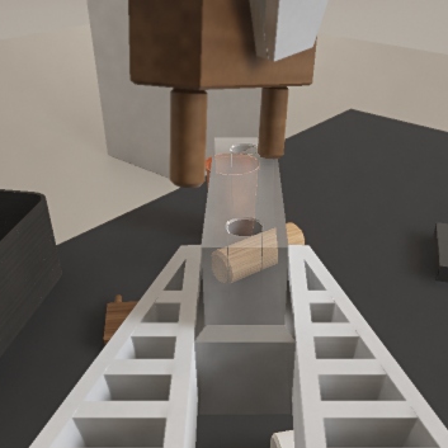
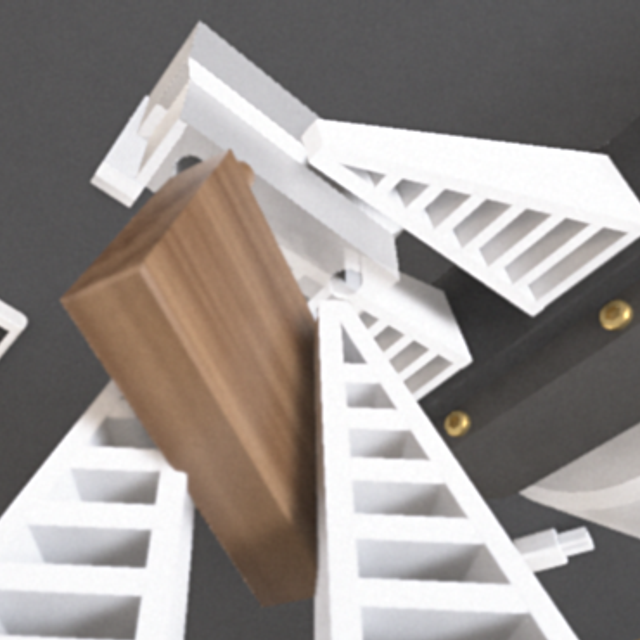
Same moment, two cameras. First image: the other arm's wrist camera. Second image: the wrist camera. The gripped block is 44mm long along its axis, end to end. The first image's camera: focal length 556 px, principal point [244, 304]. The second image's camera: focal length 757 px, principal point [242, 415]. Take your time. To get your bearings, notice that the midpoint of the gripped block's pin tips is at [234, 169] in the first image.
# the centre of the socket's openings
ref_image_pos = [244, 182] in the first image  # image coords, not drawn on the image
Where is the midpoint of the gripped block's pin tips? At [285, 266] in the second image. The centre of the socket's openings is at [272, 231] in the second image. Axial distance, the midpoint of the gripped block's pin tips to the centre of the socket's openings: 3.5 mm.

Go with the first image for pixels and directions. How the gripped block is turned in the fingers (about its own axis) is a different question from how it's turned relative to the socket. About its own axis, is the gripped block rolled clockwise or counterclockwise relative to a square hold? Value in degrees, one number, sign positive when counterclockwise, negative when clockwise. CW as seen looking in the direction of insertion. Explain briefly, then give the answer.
Across its leading end, its midline runs from [221, 167] to [248, 171]
Square in the fingers, that would run from [226, 166] to [243, 171]
So it's rolled about 29° counterclockwise
Answer: 29
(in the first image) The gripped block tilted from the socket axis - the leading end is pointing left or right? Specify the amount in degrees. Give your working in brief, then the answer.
Leading end at [234, 169]
20 mm back along its center line: [243, 6]
If it were straight, that would be at [233, 7]
The difference has a component of 10.2 px right
At about 8.25 px/mm, that's 10.2 / 8.25 = 1.2 mm
Its tail end leans asin(1.2 / 20) = 3° that way, so its leading end points left
Answer: Left, 3°
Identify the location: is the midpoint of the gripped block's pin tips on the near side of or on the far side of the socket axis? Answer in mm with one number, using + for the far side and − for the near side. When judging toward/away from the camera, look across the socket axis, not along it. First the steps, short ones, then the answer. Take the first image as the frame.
The first image: leading end at [234, 169], socket at [244, 182]
The second image: leading end at [285, 266], socket at [272, 231]
Let g be the gap along the axis, d the offset away from the first image's camera, and s the offset to the right in the first image
s ≈ -1.4 mm
In the first image it looks 1.8 mm out along the axis: 0.91 g + 0.41 d = 1.8
In the second image it looks 2.0 mm across the axis (right is positive): -0.82 d + 0.57 s = 2.0
Solving: g = 3.5 mm, d = -3.4 mm
Answer: -3.4
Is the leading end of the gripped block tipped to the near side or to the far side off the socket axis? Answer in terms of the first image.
Near side
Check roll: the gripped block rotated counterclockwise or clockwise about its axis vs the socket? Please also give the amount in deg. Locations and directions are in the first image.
Clockwise, 24°
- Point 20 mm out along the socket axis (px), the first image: [244, 34]
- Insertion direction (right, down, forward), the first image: [0.00, 0.81, 0.59]
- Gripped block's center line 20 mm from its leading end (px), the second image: [258, 336]
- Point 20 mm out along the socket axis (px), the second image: [266, 323]
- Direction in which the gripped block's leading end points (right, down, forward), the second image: [0.20, -0.56, 0.80]
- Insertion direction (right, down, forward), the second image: [0.06, -0.71, 0.70]
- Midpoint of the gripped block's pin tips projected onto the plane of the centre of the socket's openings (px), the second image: [285, 251]
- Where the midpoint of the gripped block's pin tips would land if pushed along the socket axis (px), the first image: [235, 192]
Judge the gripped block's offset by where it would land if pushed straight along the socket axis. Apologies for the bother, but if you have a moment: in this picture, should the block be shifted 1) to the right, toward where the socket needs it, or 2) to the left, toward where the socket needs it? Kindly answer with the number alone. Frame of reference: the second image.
2
